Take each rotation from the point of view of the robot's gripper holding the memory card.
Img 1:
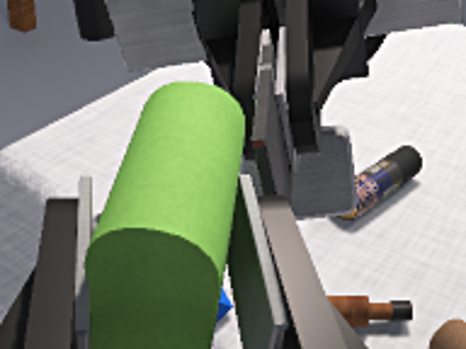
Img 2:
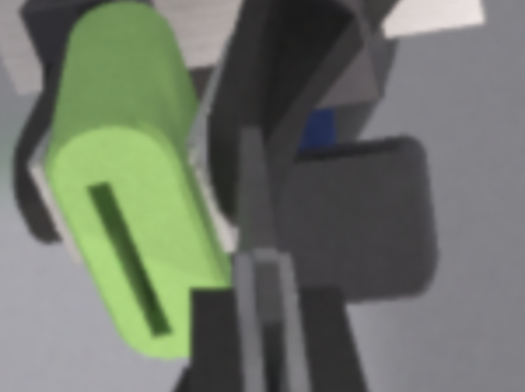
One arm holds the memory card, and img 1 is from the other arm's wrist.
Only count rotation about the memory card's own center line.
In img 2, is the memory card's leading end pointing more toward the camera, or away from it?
Away
